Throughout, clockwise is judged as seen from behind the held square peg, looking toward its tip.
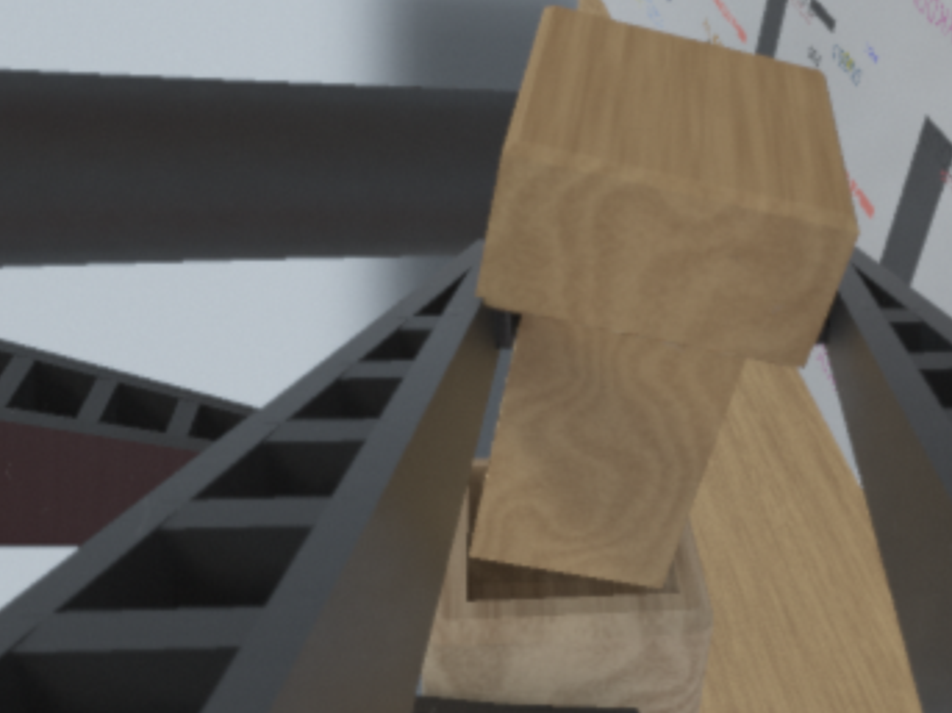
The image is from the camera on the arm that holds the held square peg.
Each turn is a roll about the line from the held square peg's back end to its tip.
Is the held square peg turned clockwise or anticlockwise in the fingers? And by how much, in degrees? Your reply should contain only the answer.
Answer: clockwise, 1.8°
